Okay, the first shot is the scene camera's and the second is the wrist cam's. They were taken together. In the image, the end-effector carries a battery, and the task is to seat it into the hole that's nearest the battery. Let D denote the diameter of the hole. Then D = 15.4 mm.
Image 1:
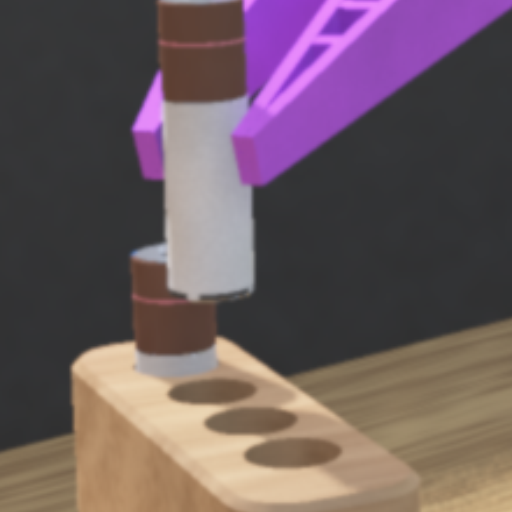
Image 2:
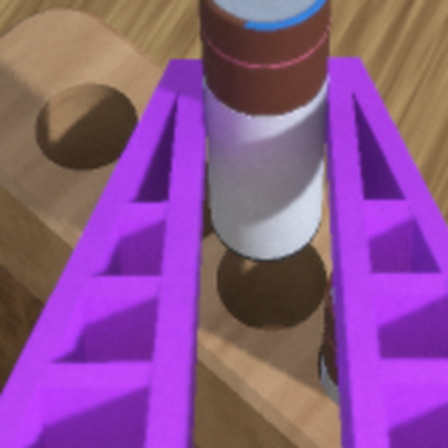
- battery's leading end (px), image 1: x=211, y=291
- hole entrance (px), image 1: x=212, y=391
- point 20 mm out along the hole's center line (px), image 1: x=207, y=276
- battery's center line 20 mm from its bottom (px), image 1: x=207, y=175
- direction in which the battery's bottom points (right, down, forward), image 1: [0.03, 0.99, 0.12]
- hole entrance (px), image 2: x=271, y=278
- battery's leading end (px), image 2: x=266, y=214
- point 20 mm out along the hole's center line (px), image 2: x=271, y=204
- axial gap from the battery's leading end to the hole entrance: 17.4 mm
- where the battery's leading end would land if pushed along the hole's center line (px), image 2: x=266, y=278
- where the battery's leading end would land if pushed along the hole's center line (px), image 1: x=215, y=392
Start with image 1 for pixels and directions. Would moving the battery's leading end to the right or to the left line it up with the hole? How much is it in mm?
0.6 mm left
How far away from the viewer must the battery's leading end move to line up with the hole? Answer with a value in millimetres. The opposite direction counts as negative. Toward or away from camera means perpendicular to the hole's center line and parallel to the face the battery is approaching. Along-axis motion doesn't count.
0.4
